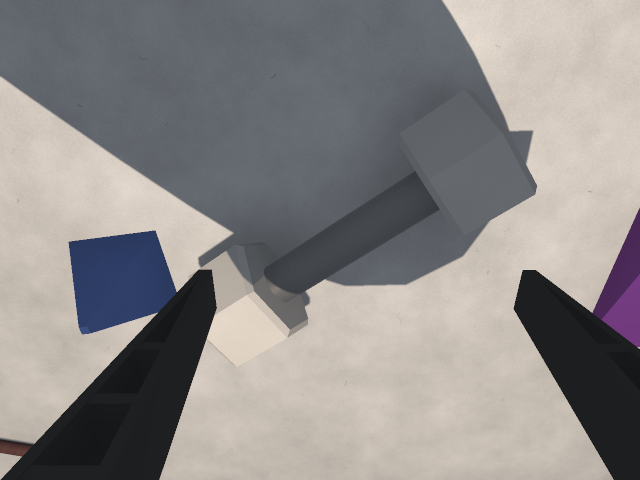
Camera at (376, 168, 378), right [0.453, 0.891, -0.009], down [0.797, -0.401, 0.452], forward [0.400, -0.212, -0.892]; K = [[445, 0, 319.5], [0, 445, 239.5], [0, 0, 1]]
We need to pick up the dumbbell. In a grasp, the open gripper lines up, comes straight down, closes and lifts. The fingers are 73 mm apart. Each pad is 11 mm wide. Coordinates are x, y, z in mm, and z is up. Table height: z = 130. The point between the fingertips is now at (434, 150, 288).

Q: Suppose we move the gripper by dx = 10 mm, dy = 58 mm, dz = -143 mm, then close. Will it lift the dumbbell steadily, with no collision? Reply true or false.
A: false
